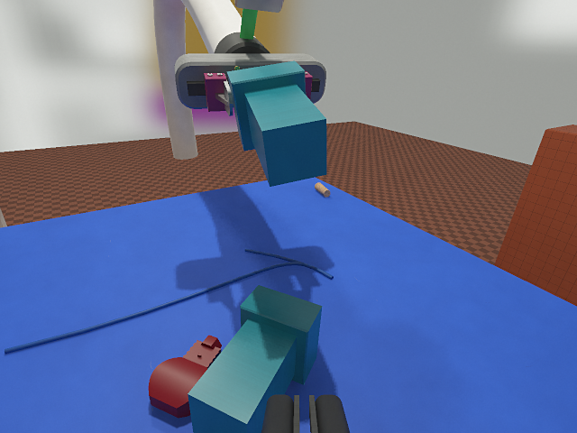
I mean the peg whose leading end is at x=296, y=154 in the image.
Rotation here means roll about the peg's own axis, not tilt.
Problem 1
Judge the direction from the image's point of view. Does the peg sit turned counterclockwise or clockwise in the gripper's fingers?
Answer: Counterclockwise
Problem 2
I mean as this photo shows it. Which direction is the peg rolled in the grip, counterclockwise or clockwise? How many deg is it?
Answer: 8 deg counterclockwise
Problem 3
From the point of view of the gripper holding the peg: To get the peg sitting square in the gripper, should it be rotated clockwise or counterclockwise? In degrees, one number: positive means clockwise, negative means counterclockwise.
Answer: -8
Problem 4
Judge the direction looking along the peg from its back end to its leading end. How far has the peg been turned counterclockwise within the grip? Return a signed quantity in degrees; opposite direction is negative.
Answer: -8
